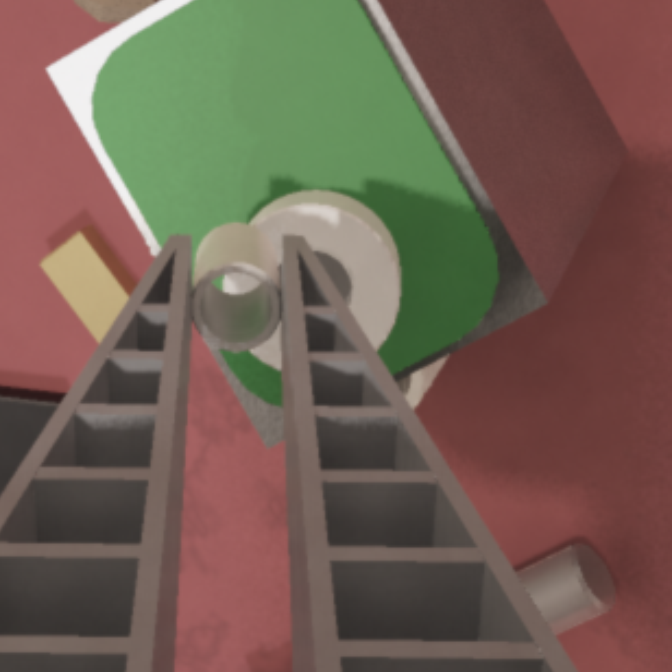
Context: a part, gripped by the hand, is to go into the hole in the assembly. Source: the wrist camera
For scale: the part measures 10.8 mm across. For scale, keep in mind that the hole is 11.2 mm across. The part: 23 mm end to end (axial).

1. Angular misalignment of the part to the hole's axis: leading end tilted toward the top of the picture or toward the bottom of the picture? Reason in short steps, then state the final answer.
Leading end at (236, 262)
20 mm back along its center line: (236, 301)
If it were straight, that would be at (217, 295)
The difference has a component of 5.8 px toward the bottom of the picture
At about 8.28 px/mm, that's 5.8 / 8.28 = 0.7 mm
Its tail end leans asin(0.7 / 20) = 2° that way, so its leading end points toward the top of the picture
Final answer: up

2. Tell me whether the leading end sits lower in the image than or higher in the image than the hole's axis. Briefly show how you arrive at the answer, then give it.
Leading end at (236, 262), hole at (310, 291)
Gap along the axis ≈ 8.2 mm
Pushed straight in, it lands at (243, 251)
Its miss has a component of 38.6 px toward the top of the picture
Scale that way ≈ 7.19 px/mm
Offset = 38.6 / 7.19 = 5.4 mm
Final answer: higher

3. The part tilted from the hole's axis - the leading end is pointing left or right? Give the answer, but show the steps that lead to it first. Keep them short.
Leading end at (236, 262)
20 mm back along its center line: (236, 301)
If it were straight, that would be at (217, 295)
The difference has a component of 18.3 px right
At about 8.39 px/mm, that's 18.3 / 8.39 = 2.2 mm
Its tail end leans asin(2.2 / 20) = 6° that way, so its leading end points left
Final answer: left
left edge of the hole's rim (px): (270, 290)
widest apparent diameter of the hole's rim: 82 px
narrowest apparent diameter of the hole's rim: 80 px
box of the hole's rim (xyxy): [270, 251, 351, 331]
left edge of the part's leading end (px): (195, 262)
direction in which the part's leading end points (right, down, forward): [0.02, -0.17, 0.99]
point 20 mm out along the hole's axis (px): (300, 325)
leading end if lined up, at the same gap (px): (307, 304)
